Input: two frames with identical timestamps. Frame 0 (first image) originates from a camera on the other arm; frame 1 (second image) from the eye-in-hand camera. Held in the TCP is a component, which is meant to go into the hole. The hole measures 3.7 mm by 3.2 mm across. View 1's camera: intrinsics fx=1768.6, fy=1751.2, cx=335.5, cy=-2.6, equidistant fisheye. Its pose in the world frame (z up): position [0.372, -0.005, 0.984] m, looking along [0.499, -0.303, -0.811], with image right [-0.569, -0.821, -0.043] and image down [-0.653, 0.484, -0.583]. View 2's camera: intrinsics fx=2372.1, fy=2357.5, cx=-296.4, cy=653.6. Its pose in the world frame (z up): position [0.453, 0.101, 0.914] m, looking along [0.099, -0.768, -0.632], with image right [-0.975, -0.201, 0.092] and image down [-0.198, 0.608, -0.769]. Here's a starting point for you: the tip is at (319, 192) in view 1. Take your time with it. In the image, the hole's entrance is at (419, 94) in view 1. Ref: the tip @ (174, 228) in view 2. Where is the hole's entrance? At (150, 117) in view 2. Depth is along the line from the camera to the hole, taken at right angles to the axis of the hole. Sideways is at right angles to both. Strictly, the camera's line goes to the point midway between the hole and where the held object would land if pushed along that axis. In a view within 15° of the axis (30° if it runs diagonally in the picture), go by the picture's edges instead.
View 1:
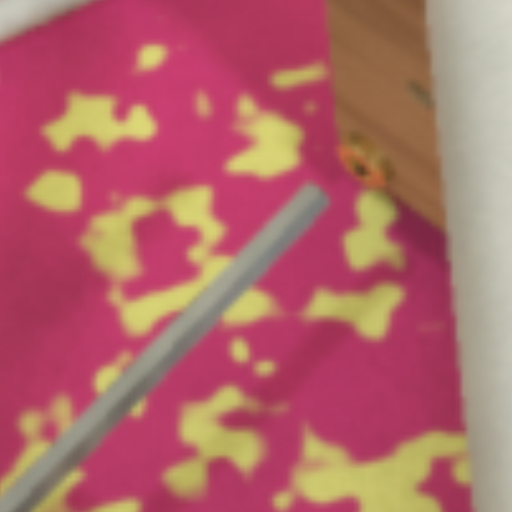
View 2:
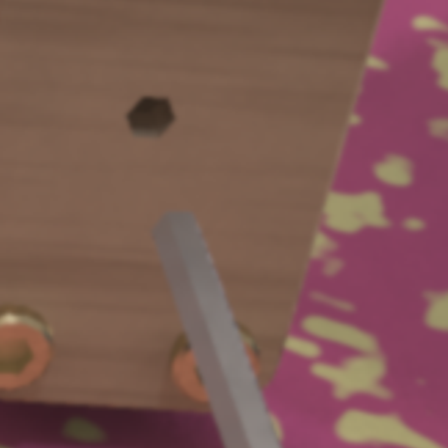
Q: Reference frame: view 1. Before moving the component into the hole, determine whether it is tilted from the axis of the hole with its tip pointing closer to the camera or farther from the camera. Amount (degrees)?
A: Closer, 2 degrees
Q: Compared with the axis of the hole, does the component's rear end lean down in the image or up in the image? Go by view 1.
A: Down
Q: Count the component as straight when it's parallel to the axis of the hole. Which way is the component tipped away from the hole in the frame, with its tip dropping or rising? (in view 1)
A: rising
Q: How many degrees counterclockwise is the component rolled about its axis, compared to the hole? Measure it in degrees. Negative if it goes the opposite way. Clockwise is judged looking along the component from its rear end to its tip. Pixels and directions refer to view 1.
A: 4
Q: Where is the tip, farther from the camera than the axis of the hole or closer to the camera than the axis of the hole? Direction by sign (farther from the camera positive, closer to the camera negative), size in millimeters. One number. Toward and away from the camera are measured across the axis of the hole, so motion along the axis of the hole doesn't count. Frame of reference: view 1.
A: 1.3
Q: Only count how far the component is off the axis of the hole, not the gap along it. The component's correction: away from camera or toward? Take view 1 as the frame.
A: Toward the camera.
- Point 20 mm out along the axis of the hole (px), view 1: (278, 232)
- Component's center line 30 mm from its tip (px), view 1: (99, 419)
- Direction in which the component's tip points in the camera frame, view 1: [0.65, -0.65, 0.39]
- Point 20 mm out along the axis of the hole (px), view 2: (203, 259)
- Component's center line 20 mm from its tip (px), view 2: (237, 403)
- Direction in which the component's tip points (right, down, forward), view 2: [-0.04, -0.67, 0.74]
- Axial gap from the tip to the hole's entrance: 13.9 mm
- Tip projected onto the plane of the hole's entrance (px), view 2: (140, 132)
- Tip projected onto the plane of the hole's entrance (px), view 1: (416, 98)
